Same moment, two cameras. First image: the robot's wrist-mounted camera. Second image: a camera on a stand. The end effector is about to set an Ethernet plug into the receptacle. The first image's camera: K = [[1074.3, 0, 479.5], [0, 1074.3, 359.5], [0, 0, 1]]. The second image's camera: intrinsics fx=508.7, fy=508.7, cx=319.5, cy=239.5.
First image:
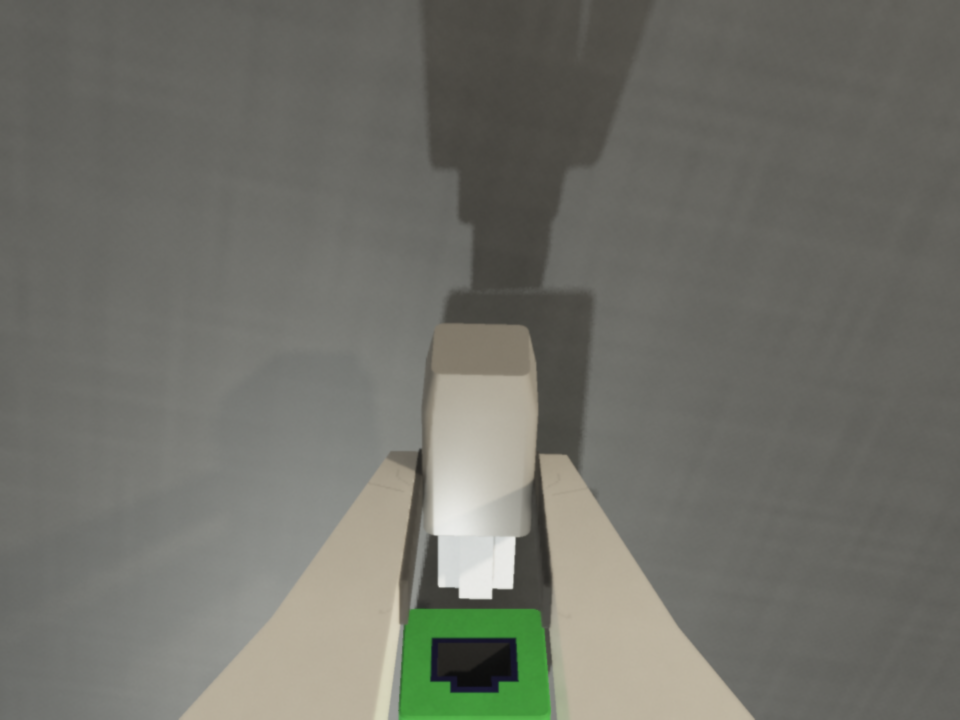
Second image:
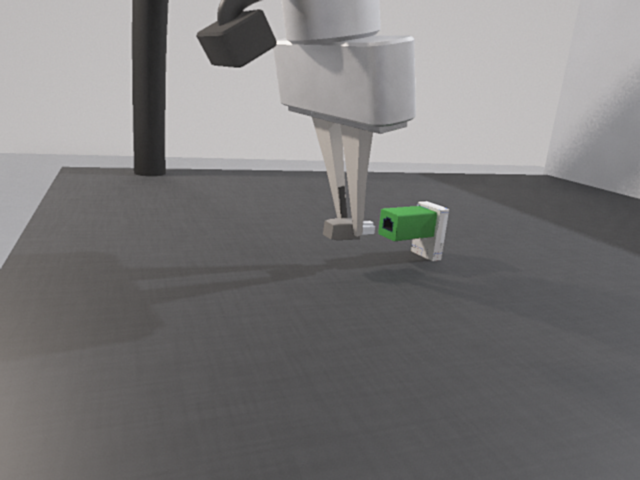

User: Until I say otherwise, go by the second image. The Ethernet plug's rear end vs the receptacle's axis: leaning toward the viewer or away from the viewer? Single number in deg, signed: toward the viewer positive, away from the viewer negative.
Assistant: 0.9

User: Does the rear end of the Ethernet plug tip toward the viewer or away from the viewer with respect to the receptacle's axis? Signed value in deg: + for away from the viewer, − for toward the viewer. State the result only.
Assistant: -0.9

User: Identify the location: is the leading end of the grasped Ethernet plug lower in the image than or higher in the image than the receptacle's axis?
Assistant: Lower

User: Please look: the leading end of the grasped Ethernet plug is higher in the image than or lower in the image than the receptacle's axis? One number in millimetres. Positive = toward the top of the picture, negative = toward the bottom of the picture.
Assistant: -1.3

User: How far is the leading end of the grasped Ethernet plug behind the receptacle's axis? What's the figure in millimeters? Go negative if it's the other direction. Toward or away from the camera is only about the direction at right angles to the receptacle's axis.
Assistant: 0.5
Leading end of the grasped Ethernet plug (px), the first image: (475, 573)
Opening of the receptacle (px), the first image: (474, 659)
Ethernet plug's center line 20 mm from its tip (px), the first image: (478, 479)
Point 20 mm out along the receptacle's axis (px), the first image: (475, 572)
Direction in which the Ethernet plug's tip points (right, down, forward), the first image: [-0.02, 0.81, 0.58]
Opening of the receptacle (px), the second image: (387, 225)
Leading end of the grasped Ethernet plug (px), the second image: (370, 228)
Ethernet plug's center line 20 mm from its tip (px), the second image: (351, 228)
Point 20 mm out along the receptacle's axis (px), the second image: (369, 226)
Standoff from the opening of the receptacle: 18.5 mm
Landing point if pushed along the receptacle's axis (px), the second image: (387, 226)
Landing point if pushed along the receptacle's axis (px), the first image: (474, 653)
